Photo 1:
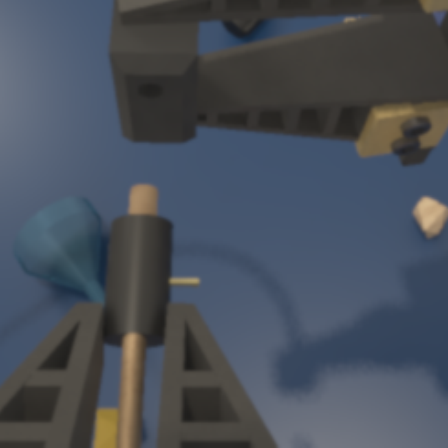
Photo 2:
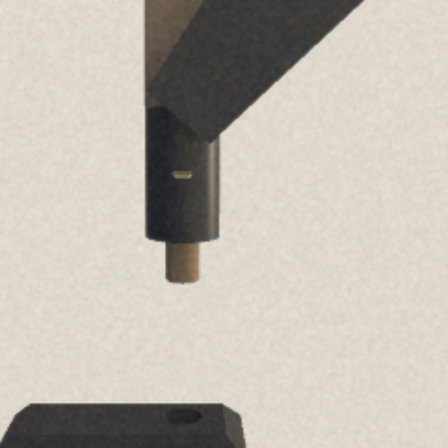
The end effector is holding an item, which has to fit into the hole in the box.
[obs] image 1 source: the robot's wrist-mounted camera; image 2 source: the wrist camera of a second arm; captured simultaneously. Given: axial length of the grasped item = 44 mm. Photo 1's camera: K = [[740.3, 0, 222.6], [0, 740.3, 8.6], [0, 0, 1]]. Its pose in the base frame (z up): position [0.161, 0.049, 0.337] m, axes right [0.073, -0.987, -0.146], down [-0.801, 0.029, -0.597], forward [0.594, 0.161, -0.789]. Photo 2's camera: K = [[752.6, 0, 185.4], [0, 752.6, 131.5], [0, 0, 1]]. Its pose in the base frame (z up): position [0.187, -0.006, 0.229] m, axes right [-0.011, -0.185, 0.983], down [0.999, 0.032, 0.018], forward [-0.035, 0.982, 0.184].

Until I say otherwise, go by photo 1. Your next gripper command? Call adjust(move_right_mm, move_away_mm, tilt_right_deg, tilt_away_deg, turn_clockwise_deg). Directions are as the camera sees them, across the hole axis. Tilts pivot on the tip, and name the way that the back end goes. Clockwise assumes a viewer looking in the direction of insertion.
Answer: adjust(0.0, 0.0, 0, 0, 0)
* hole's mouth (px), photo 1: [150, 90]
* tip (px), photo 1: [144, 189]
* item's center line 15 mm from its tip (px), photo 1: [137, 304]
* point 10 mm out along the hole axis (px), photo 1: [146, 153]
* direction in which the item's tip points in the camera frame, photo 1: [0.00, -0.81, 0.58]
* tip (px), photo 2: [182, 280]
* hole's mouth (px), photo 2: [182, 416]
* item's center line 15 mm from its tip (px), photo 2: [182, 145]
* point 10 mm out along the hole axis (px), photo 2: [182, 328]
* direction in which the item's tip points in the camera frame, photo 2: [0.00, 1.00, 0.04]
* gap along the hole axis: 15.4 mm
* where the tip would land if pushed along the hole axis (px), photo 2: [182, 416]
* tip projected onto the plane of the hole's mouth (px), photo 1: [150, 90]
